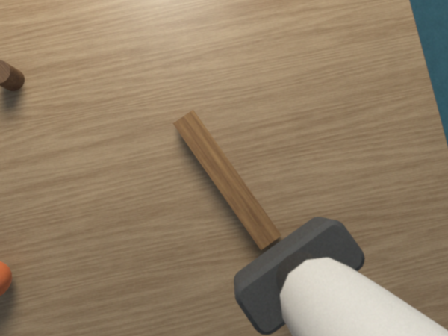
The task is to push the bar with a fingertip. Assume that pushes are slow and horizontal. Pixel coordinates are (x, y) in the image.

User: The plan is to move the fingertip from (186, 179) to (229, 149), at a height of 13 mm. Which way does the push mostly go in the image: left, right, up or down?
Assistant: right

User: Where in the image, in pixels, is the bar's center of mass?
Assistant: (226, 179)

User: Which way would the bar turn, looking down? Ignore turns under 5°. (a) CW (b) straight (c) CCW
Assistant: a
